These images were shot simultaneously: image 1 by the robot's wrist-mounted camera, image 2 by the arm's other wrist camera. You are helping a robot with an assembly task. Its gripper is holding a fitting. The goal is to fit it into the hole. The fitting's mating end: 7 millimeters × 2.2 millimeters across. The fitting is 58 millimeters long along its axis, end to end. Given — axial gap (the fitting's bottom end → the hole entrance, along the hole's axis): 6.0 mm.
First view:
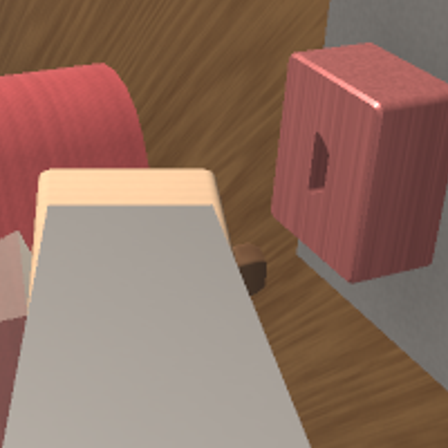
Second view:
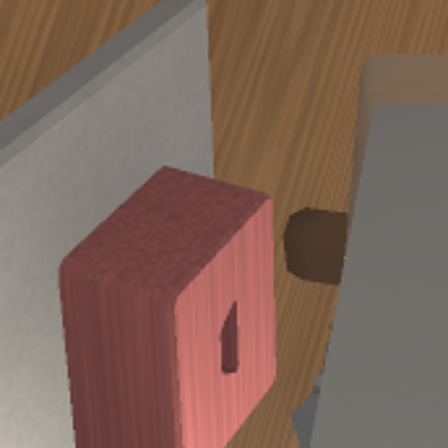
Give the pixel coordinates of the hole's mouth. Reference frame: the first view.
(319,166)

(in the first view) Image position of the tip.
(262,270)

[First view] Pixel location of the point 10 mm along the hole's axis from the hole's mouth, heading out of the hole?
(240,181)

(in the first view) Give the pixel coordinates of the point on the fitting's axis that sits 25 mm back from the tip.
(52,327)

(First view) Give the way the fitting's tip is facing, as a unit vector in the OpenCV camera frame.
[0.94, -0.20, 0.27]

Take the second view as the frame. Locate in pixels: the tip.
(289,247)

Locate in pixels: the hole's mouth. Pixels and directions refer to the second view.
(229,343)

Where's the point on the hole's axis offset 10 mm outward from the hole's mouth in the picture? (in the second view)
(334,376)

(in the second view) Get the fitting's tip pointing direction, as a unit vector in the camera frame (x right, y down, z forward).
[-0.94, -0.08, 0.33]

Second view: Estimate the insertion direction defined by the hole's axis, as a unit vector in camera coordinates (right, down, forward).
[-0.92, -0.19, 0.34]

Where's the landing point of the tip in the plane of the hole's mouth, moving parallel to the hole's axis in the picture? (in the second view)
(223,229)

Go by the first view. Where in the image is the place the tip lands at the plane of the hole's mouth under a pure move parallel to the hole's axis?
(307,260)

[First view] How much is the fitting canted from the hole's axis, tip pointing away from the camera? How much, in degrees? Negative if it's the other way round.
-5.9

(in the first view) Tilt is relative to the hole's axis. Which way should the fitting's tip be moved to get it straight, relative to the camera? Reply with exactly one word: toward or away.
away

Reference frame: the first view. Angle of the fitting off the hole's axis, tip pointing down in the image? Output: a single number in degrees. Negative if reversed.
-2.8

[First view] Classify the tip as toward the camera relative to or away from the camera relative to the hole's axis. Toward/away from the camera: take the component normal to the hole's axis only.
away

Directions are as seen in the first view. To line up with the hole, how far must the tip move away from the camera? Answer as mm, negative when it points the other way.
-6.7

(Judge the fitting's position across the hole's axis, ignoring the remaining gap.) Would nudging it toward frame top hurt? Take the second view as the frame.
Yes

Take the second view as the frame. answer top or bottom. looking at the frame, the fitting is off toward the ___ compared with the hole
top
